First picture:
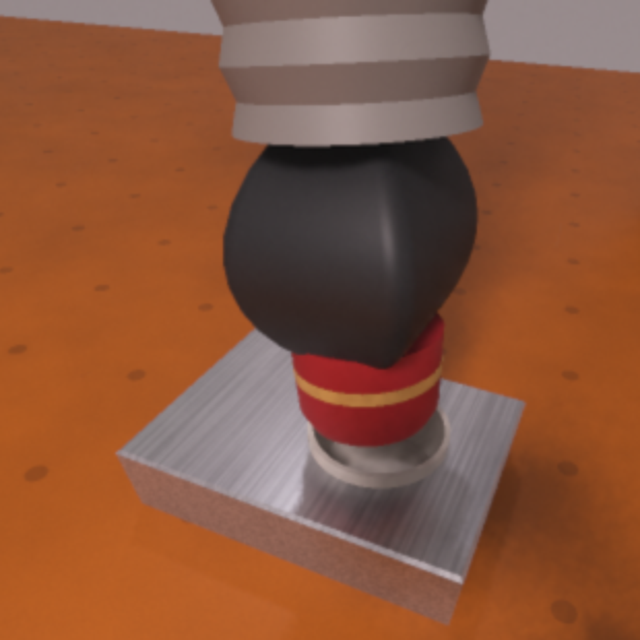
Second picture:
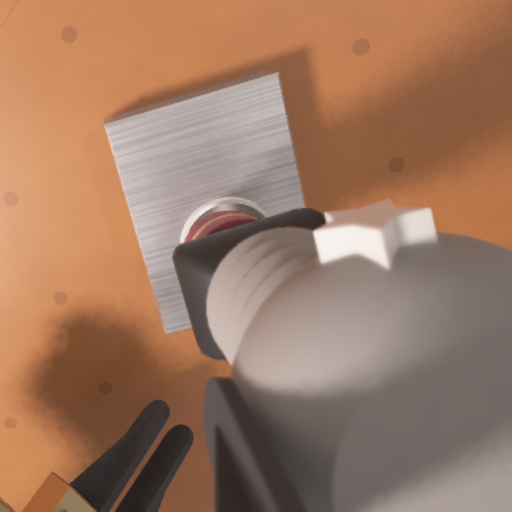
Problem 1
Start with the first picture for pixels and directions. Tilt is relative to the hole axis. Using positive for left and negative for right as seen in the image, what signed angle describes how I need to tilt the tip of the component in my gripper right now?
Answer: 4.0°
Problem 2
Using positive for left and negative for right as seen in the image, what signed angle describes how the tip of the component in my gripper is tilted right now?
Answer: -4.0°
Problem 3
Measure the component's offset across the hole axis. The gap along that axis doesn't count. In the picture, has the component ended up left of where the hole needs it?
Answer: Yes
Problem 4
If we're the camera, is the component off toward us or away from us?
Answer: toward us
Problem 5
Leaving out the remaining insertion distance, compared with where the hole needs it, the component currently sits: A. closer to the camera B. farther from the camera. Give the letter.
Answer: A
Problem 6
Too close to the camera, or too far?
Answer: Too close.
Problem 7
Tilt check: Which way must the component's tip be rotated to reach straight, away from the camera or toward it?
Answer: The tip must be rotated 6.7° away from the camera.
